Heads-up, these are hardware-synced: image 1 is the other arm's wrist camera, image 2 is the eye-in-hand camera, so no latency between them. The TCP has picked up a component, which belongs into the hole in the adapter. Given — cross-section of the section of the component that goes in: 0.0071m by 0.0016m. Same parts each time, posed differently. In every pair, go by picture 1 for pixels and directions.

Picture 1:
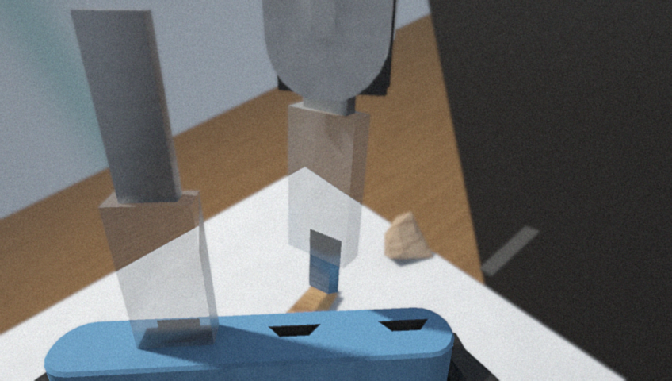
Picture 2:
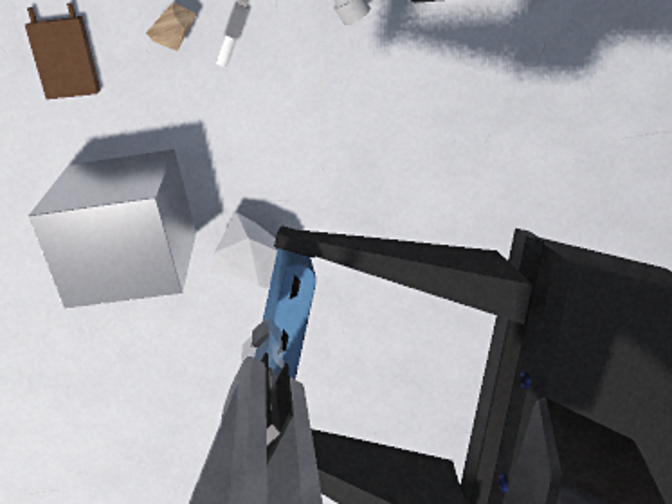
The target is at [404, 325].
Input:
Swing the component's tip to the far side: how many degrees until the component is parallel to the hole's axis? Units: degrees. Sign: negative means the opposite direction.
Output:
0
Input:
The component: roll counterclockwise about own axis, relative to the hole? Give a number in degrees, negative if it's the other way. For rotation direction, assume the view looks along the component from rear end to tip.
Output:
-37
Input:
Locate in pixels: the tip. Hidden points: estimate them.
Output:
[320, 287]
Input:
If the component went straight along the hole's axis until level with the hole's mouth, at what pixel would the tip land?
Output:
[320, 294]

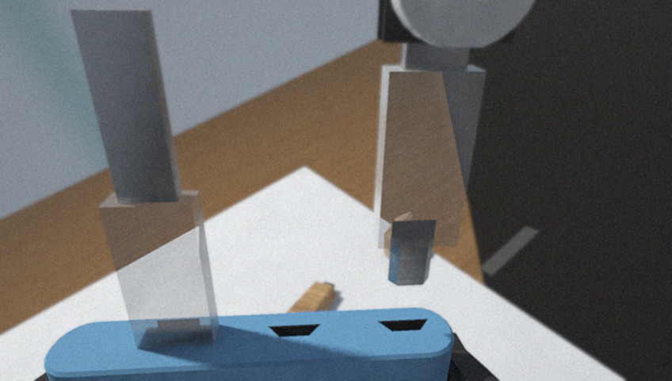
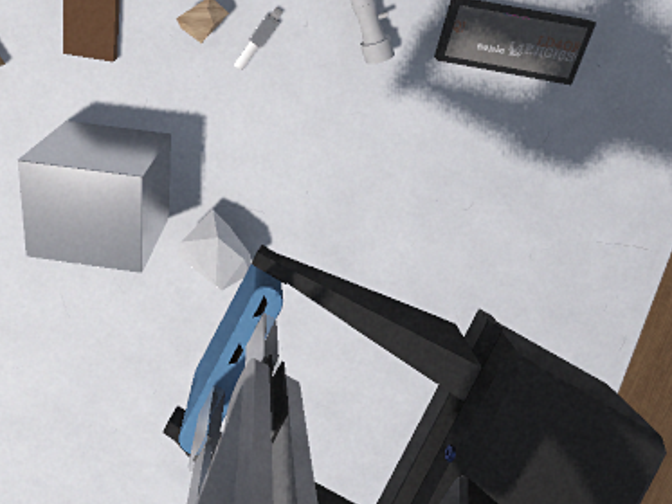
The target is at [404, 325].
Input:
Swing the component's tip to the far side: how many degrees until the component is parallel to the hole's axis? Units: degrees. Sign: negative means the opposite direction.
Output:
0
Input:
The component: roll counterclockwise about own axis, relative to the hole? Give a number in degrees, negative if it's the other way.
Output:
0
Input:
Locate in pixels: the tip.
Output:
[409, 282]
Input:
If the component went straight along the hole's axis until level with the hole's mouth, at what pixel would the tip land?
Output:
[404, 325]

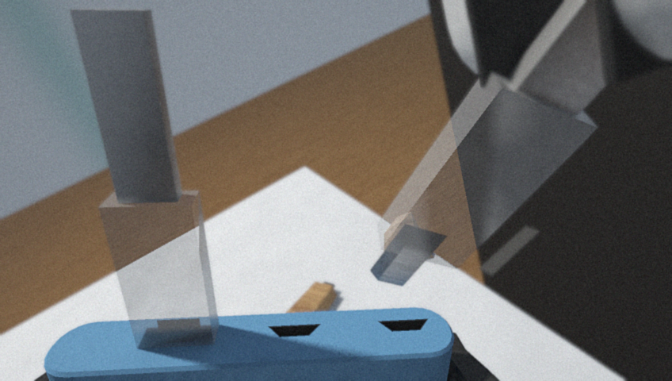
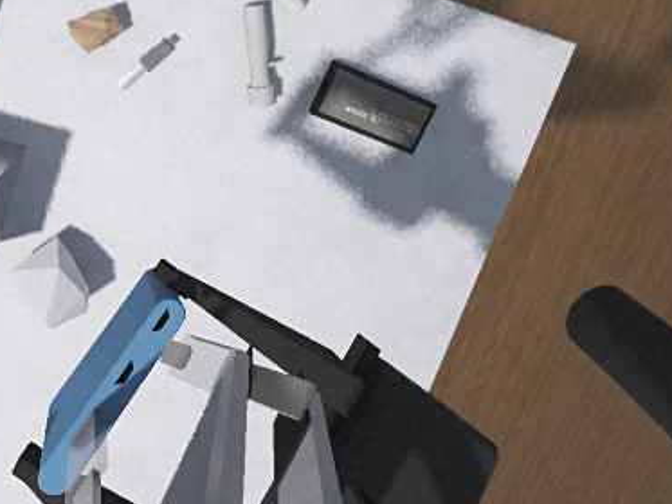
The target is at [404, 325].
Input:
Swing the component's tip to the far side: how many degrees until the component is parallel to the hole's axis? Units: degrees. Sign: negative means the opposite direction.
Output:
-11
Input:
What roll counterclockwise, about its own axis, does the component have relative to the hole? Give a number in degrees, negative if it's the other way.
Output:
0
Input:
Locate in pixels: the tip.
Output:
[389, 279]
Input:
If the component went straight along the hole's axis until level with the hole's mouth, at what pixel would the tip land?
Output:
[384, 337]

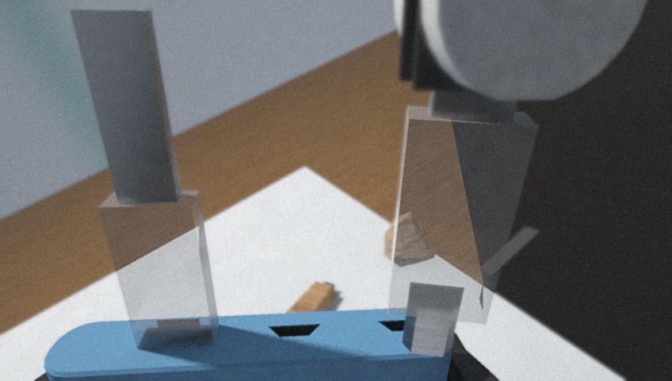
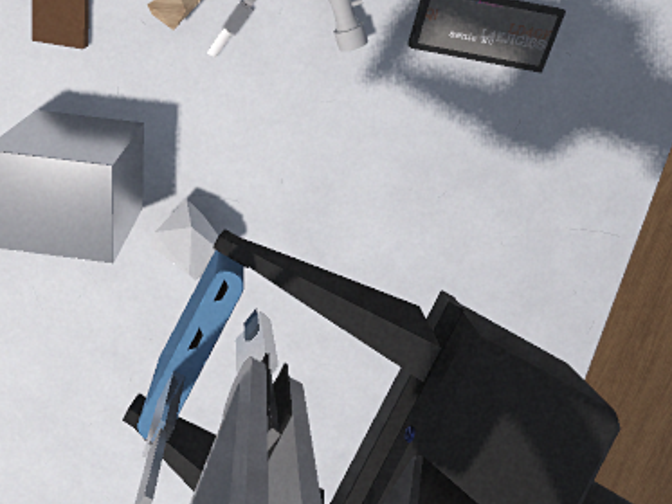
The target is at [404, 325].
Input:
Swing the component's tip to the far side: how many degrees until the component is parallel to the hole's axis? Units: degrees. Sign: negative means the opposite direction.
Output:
-2
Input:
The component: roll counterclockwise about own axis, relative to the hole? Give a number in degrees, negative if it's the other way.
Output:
-12
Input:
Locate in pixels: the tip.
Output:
[426, 350]

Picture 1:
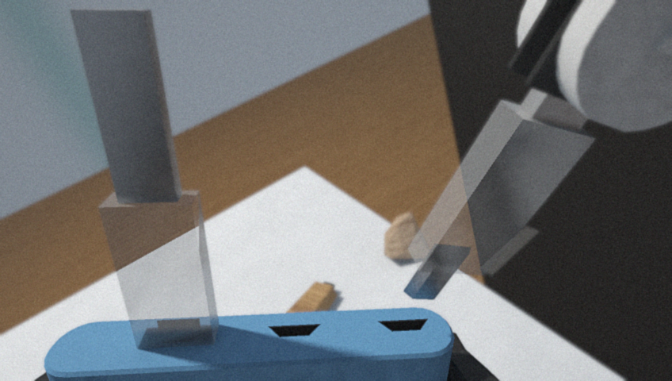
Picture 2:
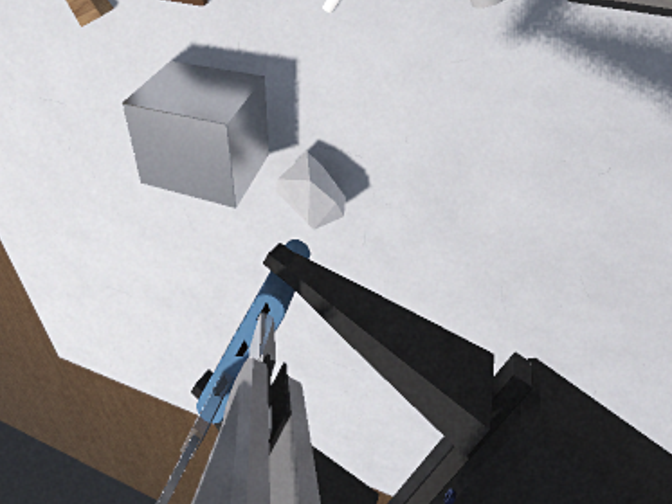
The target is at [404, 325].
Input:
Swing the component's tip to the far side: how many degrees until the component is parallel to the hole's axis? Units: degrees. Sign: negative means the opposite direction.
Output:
-4
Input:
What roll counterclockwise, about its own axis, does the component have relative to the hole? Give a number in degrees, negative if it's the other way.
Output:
11
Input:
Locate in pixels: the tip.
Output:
[421, 296]
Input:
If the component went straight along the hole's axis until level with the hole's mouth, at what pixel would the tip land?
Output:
[417, 325]
